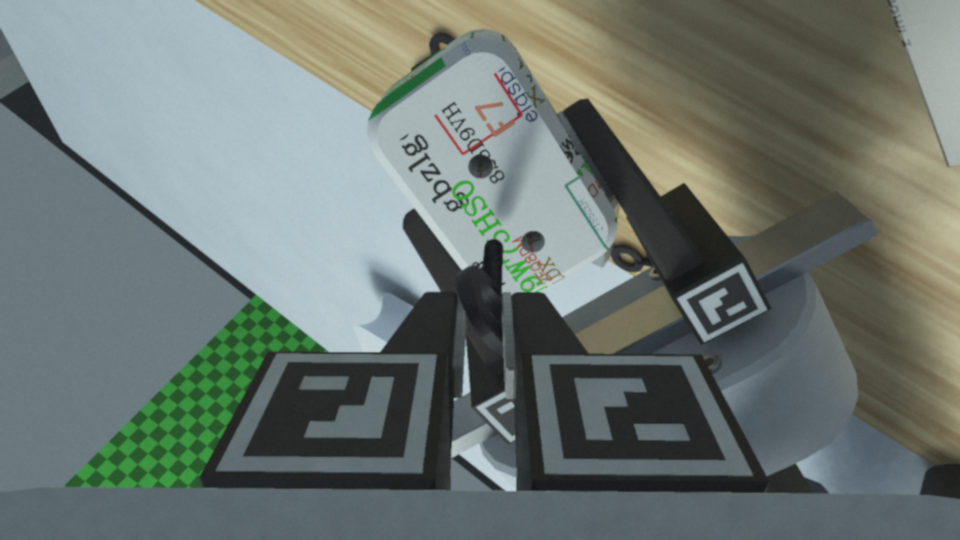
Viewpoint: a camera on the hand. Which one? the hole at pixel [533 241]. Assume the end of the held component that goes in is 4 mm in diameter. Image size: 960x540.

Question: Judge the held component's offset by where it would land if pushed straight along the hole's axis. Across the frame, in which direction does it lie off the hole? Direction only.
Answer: left
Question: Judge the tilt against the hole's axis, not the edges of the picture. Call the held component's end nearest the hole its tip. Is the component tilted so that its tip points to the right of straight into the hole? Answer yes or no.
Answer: yes
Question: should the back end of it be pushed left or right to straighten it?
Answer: right
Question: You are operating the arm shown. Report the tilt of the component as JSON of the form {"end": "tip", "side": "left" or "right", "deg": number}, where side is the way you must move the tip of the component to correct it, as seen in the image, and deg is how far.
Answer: {"end": "tip", "side": "left", "deg": 2}
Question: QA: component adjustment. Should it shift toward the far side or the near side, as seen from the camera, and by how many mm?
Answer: Far side, 1.4 mm
